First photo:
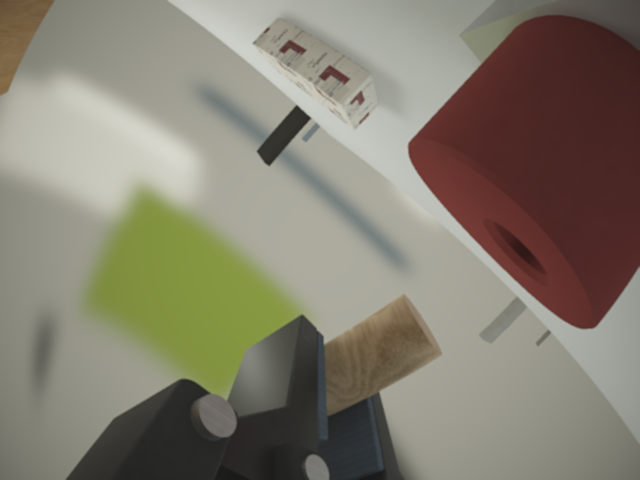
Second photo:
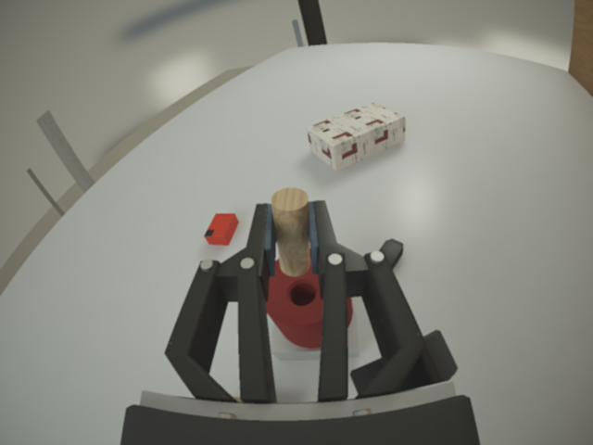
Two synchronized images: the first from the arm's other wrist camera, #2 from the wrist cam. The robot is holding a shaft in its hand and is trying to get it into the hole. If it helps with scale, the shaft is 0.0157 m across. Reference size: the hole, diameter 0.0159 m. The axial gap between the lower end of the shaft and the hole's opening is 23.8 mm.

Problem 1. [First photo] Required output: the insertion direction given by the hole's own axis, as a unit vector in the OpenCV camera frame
[0.66, -0.72, -0.22]
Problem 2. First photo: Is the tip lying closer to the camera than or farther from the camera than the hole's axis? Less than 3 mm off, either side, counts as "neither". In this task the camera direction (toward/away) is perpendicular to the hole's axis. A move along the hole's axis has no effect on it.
neither
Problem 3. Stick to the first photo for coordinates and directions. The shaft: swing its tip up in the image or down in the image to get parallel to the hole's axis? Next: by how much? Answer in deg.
up, 9.0°
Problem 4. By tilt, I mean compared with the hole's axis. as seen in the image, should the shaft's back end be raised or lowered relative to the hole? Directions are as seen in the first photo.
it should be lowered.
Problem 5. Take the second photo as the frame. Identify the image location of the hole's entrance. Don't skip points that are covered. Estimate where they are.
(302, 292)
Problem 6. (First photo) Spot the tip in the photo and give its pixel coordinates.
(423, 324)
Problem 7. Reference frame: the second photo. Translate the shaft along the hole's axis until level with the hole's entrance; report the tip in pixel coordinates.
(303, 287)
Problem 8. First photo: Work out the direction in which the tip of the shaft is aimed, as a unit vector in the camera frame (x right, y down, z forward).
[0.78, -0.58, -0.21]
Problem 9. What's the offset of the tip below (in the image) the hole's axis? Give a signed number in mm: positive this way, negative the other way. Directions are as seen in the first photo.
-3.5
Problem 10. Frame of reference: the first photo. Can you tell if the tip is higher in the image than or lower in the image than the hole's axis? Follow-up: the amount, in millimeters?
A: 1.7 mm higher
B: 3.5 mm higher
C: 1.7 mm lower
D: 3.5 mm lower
B
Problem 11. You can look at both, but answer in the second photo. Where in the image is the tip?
(294, 264)
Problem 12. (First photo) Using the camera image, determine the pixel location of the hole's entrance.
(516, 253)
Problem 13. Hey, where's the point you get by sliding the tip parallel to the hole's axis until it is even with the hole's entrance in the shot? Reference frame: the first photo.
(503, 242)
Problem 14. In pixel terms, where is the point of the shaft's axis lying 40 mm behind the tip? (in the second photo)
(290, 206)
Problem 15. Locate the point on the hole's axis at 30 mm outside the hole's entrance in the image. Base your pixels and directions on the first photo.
(410, 357)
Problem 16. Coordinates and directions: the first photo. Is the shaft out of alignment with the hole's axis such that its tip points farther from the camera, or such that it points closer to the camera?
farther
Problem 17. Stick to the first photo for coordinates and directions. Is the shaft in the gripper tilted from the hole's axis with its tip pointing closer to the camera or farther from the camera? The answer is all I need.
farther
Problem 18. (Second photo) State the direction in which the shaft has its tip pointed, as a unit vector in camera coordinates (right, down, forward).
[0.05, 0.73, 0.68]
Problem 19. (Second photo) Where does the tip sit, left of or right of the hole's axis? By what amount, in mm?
right, 2.3 mm
